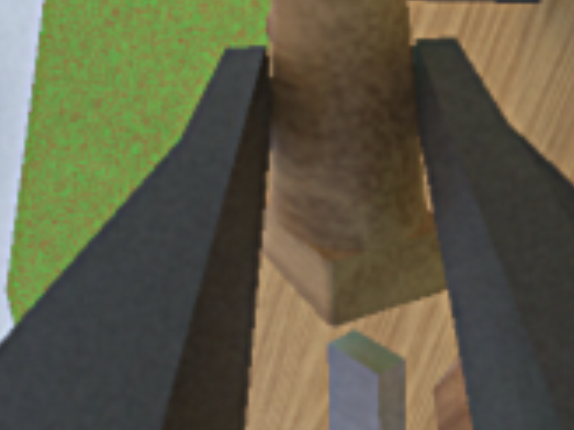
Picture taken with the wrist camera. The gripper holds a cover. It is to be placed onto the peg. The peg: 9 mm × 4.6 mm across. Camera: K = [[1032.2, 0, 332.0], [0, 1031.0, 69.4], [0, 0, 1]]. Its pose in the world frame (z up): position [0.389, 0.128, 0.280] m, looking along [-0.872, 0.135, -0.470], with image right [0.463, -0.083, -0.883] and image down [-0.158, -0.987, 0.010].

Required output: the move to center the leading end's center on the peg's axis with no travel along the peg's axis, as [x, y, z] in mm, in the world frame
[2.2, -0.9, -0.7]

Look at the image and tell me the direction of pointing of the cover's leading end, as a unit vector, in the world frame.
[-0.42, -0.89, -0.19]

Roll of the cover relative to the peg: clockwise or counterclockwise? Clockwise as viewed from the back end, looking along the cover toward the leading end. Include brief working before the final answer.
Across its leading end, its midline runs from (292, 288) to (406, 254)
Matched to the peg, that would run from (302, 296) to (396, 247)
So it's rolled about 15° clockwise
Final answer: clockwise

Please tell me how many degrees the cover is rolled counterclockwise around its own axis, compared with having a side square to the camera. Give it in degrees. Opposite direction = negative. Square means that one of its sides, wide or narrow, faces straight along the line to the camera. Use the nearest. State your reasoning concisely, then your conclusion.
Across its leading end, its midline runs from (292, 288) to (406, 254)
Square to the camera, that would run from (286, 273) to (415, 268)
So it's rolled about 26° counterclockwise
Final answer: +26

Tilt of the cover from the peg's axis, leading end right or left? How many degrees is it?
right, 1 degree

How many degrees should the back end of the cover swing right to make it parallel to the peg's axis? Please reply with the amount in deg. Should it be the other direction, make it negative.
+1

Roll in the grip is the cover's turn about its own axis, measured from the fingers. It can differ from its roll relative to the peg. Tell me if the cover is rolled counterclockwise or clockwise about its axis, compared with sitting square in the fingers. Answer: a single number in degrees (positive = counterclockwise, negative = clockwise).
+26
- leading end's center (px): (351, 270)
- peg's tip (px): (366, 351)
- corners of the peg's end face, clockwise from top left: (327, 343), (354, 329), (405, 359), (378, 374)
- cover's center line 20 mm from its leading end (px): (344, 117)
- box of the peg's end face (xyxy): [327, 329, 405, 374]
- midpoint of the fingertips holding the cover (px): (342, 75)
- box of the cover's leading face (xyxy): [259, 221, 450, 330]
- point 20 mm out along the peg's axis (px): (364, 202)
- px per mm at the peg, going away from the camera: 4.7
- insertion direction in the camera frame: [0.02, 0.95, 0.31]
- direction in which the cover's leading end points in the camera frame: [0.05, 0.94, 0.33]
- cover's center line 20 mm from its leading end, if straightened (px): (348, 116)
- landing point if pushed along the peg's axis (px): (352, 343)
